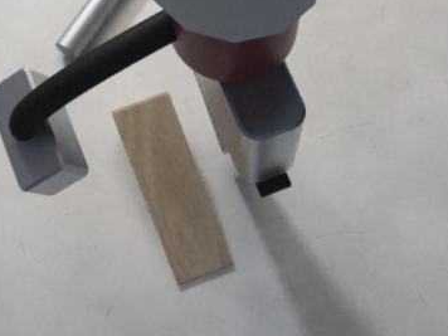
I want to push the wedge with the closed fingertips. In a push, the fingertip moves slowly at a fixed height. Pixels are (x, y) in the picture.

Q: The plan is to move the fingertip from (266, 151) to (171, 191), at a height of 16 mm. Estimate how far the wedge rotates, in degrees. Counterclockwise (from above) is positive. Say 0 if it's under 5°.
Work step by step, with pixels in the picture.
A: In the picture, it goes mostly left.
The center of mass is at (164, 169).
The push's line passes below the center of mass.
Pushing left, below the center of mass, turns it clockwise.
Answer: -28
